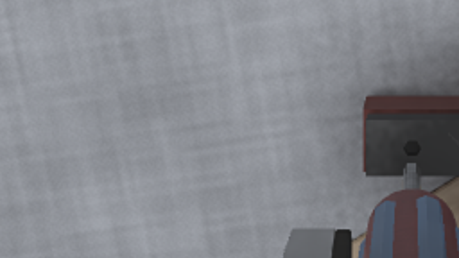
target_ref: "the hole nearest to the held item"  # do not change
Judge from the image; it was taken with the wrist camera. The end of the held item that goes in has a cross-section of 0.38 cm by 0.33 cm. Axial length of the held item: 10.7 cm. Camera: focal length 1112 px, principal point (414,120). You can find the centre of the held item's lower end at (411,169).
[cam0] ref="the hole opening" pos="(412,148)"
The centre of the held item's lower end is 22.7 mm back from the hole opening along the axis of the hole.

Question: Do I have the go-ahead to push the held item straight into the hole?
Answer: Yes. It's lined up and straight, so push it straight in.
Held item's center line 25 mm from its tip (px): (411,198)
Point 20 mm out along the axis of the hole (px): (412,167)
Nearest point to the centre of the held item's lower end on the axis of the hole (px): (412,169)
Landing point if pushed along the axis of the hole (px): (411,148)
